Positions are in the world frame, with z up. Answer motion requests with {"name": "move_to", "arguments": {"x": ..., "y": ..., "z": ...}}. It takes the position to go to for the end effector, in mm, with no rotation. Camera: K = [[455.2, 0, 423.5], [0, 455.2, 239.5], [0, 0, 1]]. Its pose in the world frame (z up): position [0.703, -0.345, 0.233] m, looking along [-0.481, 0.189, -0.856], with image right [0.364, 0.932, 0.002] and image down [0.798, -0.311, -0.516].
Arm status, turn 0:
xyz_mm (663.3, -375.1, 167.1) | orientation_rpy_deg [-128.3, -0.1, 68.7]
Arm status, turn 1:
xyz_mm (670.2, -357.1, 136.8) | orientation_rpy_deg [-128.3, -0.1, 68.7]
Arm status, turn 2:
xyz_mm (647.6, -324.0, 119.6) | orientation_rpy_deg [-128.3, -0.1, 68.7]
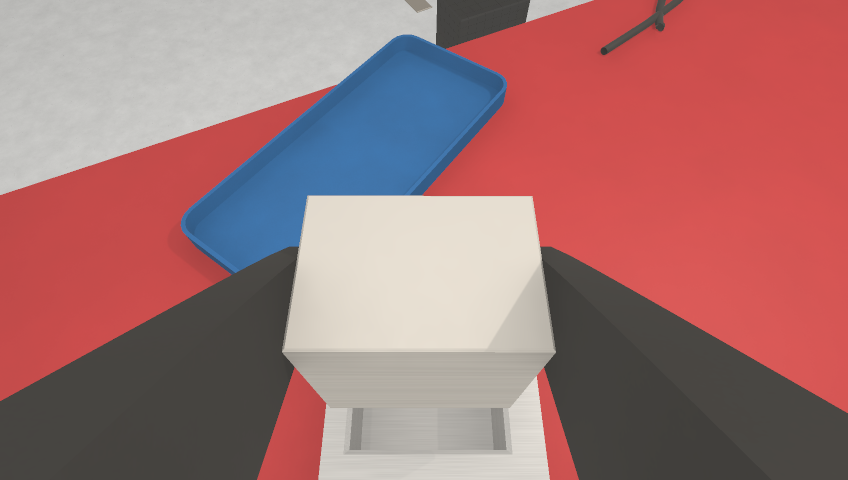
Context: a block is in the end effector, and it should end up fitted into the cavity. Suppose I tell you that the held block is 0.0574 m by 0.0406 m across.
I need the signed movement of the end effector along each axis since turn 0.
(-15.7, 51.1, -47.5)
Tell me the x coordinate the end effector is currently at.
647.6 mm
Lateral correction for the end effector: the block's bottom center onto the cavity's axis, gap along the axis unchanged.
{"name": "move_to", "arguments": {"x": 656.4, "y": -324.5, "z": 119.6}}
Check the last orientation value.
[-128.3, -0.1, 68.7]
